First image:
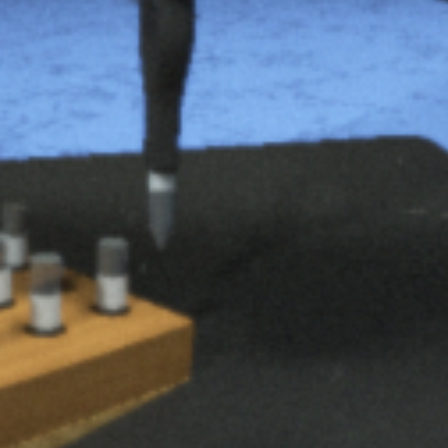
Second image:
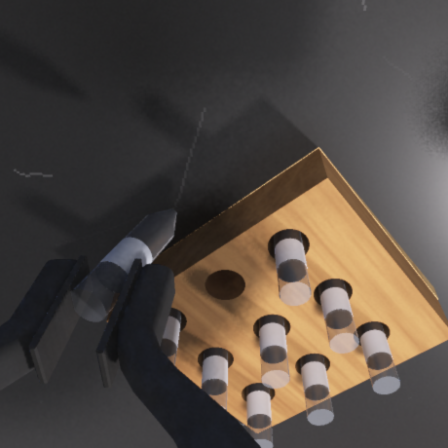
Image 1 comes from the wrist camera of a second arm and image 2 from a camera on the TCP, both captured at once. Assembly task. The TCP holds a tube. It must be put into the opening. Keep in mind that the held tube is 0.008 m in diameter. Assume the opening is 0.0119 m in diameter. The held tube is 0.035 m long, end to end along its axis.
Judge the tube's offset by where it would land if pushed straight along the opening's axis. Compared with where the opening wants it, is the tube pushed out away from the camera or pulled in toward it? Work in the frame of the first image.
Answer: Pushed out
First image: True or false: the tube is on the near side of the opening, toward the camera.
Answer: False
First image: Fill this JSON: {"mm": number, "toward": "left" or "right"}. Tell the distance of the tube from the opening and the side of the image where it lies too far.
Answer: {"mm": 30.5, "toward": "right"}
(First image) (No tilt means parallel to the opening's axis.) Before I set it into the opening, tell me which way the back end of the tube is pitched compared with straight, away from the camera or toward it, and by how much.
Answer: Away from the camera by 21°
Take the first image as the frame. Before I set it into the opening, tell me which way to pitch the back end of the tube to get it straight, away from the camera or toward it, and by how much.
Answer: Toward the camera by 21°
